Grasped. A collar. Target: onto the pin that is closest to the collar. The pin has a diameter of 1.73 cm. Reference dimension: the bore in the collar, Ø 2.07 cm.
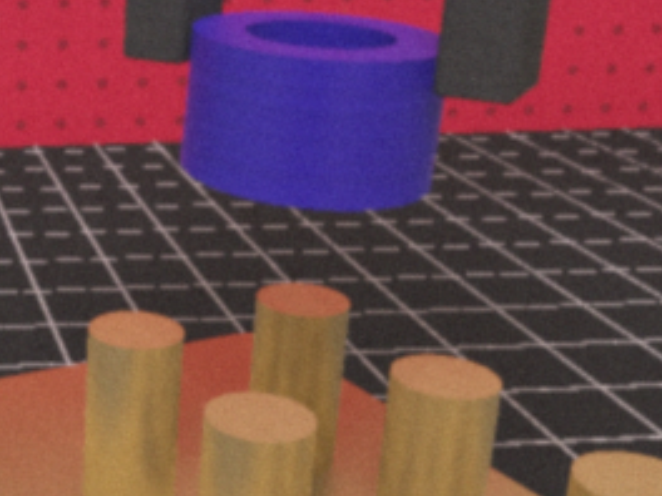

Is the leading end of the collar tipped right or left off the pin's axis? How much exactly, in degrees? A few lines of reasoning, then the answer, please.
Leading end at (301, 172)
20 mm back along its center line: (319, 37)
If it were straight, that would be at (313, 36)
The difference has a component of 5.8 px right
At about 7.42 px/mm, that's 5.8 / 7.42 = 0.8 mm
Its top leans asin(0.8 / 20) = 2° that way, so its leading end points left
So: 2° left

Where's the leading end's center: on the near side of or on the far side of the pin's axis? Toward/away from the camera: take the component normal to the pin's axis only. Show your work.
Leading end at (301, 172), pin at (260, 416)
Gap along the axis ≈ 41.2 mm
Pushed straight on, it lands at (279, 423)
Its miss has a component of 5.0 px to the near side
Scale that way ≈ 2.87 px/mm
Offset = 5.0 / 2.87 = 1.7 mm
So: Near side
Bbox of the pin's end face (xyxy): [204, 392, 317, 442]
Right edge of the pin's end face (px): (317, 423)
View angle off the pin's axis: 63°
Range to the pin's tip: 21.2 cm
